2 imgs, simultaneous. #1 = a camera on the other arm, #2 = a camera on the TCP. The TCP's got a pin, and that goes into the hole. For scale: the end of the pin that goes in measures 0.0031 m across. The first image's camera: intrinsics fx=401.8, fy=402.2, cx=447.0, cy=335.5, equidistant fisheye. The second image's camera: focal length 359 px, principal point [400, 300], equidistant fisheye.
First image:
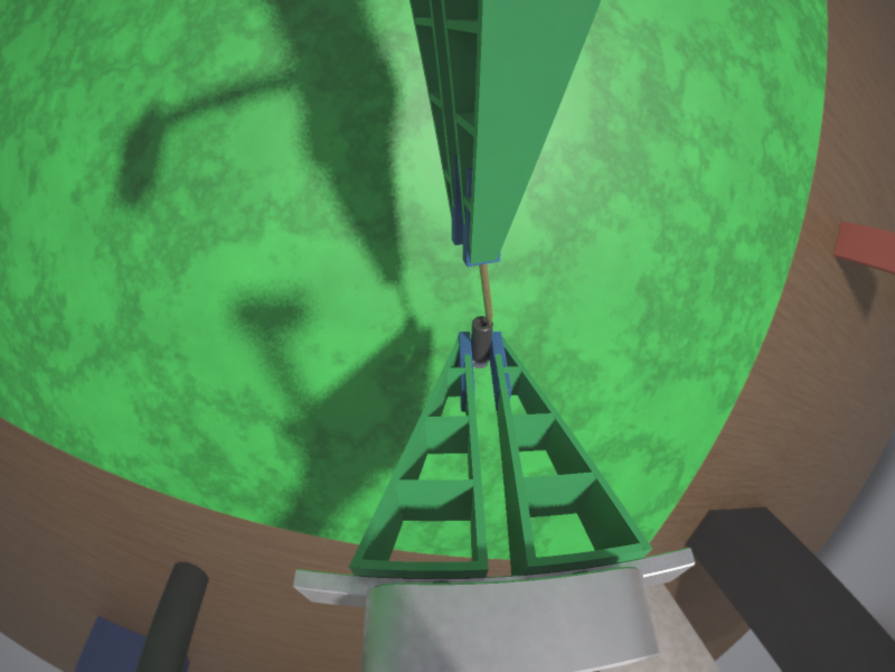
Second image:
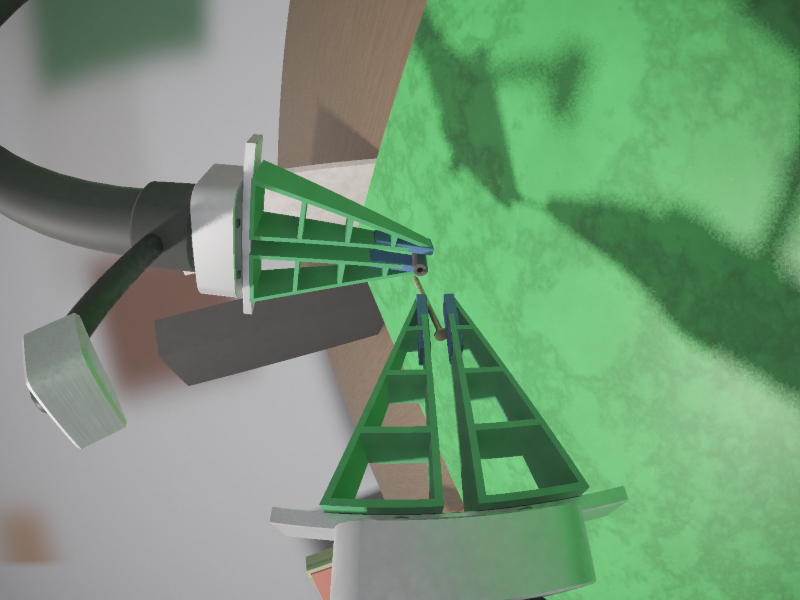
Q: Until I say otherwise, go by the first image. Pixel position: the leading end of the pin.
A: [490, 324]
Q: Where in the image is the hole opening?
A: [482, 322]
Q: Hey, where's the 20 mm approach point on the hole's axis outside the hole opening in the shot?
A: [485, 285]
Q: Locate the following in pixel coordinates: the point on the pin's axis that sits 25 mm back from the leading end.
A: [483, 270]
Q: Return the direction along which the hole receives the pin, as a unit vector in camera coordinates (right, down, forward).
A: [0.00, 0.69, 0.73]
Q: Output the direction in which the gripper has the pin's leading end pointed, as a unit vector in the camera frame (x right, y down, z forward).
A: [0.16, 0.78, 0.60]
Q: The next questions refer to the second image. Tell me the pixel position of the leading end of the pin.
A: [414, 275]
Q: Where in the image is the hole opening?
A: [420, 270]
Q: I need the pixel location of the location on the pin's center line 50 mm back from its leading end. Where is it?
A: [438, 326]
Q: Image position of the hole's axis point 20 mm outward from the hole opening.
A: [422, 291]
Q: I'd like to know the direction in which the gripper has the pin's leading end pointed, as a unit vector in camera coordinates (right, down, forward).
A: [-0.19, -0.54, 0.82]
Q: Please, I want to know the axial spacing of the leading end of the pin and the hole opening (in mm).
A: 1.9 mm
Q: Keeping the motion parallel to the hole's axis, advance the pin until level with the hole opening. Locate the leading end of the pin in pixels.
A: [413, 273]
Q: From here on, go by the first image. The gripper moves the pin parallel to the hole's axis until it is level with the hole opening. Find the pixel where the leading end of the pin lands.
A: [490, 328]
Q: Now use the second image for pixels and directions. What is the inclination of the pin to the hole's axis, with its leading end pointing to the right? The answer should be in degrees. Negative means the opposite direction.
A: -11.5
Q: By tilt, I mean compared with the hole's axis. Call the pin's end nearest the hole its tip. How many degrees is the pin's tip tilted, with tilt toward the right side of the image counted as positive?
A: -11.5°
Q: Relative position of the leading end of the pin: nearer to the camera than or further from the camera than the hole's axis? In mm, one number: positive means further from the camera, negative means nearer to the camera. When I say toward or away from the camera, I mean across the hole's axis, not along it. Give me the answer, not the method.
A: 1.6
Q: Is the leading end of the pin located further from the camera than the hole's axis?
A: Yes
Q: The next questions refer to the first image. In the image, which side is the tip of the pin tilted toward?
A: Right
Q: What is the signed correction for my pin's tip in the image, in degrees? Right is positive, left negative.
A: -10.0°
